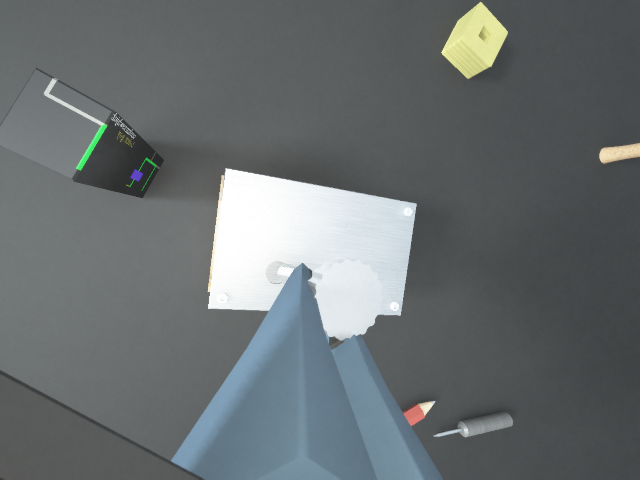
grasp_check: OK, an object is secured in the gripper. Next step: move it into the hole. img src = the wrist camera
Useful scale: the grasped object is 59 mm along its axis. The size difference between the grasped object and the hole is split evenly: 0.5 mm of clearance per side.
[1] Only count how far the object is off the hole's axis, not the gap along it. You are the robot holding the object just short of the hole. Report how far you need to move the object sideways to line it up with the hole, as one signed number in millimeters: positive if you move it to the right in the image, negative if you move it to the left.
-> -4 mm
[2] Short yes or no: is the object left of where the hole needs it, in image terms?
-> No
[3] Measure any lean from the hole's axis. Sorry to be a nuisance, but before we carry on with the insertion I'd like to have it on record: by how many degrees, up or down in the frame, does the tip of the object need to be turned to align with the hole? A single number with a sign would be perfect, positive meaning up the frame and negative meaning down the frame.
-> +2°
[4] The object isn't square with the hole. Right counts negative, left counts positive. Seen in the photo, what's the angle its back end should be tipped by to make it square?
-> 6°
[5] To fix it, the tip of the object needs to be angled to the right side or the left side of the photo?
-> It needs to be angled to the right side.
